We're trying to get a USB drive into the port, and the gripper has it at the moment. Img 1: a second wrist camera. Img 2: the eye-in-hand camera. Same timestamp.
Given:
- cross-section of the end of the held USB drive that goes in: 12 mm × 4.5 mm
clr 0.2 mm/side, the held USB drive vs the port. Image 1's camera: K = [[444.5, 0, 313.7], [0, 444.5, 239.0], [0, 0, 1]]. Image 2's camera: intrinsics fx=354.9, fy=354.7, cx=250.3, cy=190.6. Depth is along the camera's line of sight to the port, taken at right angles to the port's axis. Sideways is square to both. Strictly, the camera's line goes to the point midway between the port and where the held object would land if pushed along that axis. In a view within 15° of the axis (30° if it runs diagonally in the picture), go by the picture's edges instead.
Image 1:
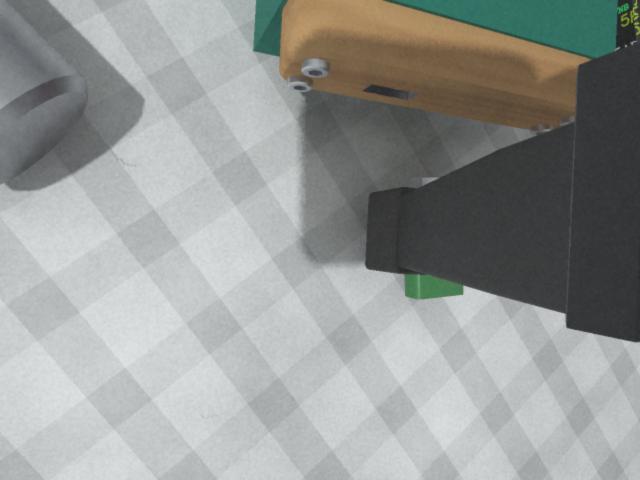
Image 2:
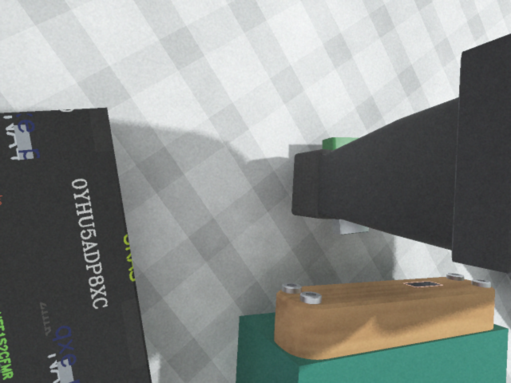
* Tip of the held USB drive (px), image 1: (434,177)
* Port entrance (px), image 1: (390,92)
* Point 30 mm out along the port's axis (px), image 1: (383,221)
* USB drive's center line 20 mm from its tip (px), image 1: (434,249)
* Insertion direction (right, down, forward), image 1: [0.05, -1.00, 0.02]
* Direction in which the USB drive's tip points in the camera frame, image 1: [-0.02, -1.00, -0.06]
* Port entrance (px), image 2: (423,284)
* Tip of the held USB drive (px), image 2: (350,233)
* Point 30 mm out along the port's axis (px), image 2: (427,196)
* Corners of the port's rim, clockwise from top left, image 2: (404,283), (429,281), (441,285), (416,287)
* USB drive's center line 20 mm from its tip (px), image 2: (347,175)
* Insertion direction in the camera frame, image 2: [-0.05, 1.00, -0.01]
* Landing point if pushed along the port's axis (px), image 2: (348,279)
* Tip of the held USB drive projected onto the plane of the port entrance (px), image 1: (437,119)

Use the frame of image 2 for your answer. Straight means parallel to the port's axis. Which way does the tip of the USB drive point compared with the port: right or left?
Right

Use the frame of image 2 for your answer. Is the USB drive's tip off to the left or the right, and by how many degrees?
The right, 6°

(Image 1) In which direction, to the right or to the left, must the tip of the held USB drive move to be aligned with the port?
Left

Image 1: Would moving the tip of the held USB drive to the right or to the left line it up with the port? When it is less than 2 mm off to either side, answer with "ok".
Left
